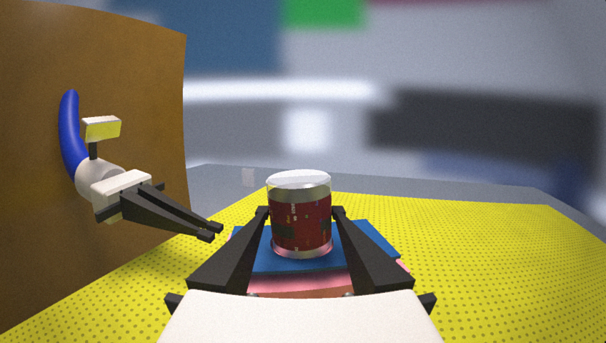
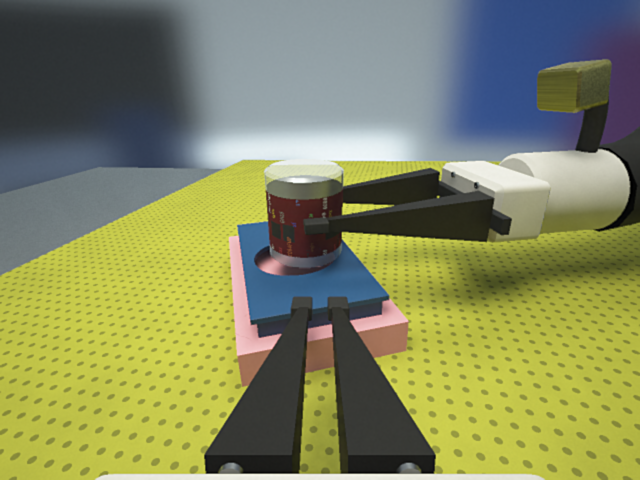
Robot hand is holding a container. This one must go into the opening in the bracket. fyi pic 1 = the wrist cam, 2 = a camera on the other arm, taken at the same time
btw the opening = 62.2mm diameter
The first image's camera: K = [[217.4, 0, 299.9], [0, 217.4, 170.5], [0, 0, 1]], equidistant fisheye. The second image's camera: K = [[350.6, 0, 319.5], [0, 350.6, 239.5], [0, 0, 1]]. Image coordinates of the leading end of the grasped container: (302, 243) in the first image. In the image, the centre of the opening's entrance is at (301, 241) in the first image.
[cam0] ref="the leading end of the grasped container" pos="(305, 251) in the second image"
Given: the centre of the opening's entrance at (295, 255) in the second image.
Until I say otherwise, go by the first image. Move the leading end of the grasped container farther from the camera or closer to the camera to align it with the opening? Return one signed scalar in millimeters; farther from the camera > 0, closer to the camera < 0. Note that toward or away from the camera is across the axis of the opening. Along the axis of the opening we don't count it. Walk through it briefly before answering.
The first image: leading end at (302, 243), opening at (301, 241)
The second image: leading end at (305, 251), opening at (295, 255)
Let g be the gap along the axis, d the offset away from the first image's camera, and s the offset to the right in the first image
s ≈ 0.6 mm
In the first image it looks -2.1 mm out along the axis: 0.86 g + 0.51 d = -2.1
In the second image it looks 8.5 mm across the axis (right is positive): -1.0 d - 0.03 s = 8.5
Solving: g = 2.6 mm, d = -8.5 mm
Answer: 8.5
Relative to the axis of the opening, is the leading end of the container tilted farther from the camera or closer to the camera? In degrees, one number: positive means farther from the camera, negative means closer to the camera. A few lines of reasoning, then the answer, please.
If it were straight, the container would be seen about 59° from end-on
It's seen about 58° from end-on
Its back end leans 59 - 58 = 1° closer to the camera, so its leading end points farther from the camera
Answer: 1
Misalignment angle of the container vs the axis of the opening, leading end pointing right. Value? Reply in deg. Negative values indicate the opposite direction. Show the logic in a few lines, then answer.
Leading end at (302, 243)
50 mm back along its center line: (299, 193)
If it were straight, that would be at (302, 192)
The difference has a component of 3.5 px left
At about 1.18 px/mm, that's 3.5 / 1.18 = 3.0 mm
Its back end leans asin(3.0 / 50) = 3° that way, so its leading end points right
Answer: 3
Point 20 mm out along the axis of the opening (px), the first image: (302, 223)
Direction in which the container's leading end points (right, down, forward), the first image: [0.06, 0.97, 0.23]
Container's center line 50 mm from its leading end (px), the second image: (304, 188)
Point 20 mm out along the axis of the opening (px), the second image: (293, 231)
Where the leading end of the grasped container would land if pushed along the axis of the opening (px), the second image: (306, 254)
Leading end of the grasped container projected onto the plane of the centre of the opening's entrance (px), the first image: (302, 245)
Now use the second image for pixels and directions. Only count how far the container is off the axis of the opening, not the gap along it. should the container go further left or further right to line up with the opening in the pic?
further left
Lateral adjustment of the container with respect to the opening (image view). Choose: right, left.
Left
